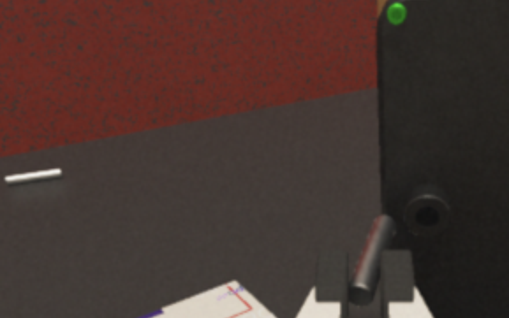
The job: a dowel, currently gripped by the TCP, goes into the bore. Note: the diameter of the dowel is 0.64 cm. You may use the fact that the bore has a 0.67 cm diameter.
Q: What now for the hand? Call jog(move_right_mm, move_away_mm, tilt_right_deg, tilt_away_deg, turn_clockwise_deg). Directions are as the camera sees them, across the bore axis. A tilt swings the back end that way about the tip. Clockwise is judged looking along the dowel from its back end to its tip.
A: jog(11.2, -1.8, 7, -4, 0)
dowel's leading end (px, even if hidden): [385, 225]
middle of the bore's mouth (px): [427, 217]
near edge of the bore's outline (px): [428, 206]
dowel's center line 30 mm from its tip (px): [361, 290]
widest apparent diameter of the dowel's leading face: 21 px
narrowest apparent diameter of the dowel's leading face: 17 px
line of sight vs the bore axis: 26°
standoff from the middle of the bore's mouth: 3 mm
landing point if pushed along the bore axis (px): [385, 220]
